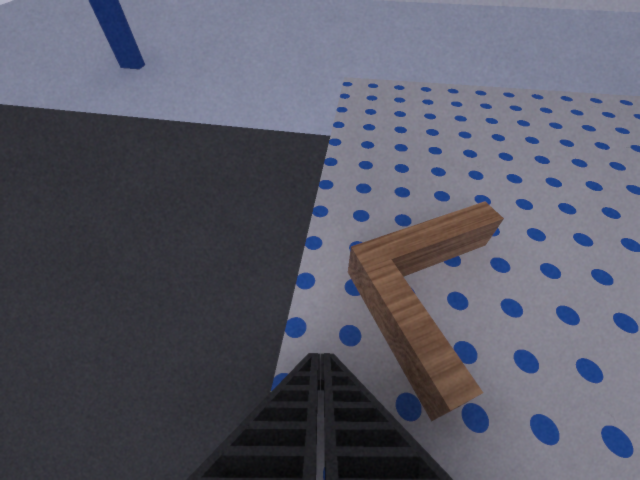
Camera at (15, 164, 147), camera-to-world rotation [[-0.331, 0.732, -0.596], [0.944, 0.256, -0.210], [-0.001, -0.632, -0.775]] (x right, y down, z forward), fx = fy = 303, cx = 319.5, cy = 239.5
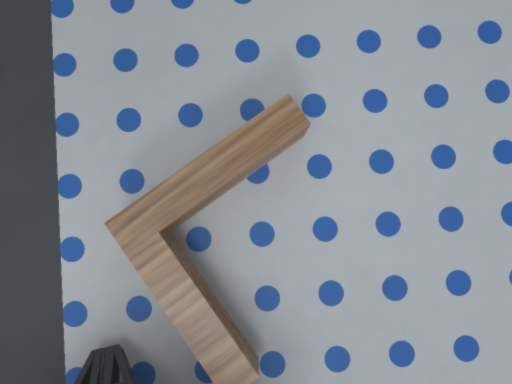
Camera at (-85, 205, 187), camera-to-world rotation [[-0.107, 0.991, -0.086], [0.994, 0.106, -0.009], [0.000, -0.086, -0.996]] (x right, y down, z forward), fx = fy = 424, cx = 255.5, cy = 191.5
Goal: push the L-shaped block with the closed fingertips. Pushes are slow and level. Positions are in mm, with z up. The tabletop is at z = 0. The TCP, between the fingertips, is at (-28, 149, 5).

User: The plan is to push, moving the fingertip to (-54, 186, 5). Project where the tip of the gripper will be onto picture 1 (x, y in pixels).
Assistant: (410, 333)

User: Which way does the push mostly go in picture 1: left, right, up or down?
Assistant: right

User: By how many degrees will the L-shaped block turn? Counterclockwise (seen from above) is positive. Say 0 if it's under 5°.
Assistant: 15

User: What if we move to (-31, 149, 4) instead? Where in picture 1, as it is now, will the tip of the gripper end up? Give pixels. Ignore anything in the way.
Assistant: (323, 352)
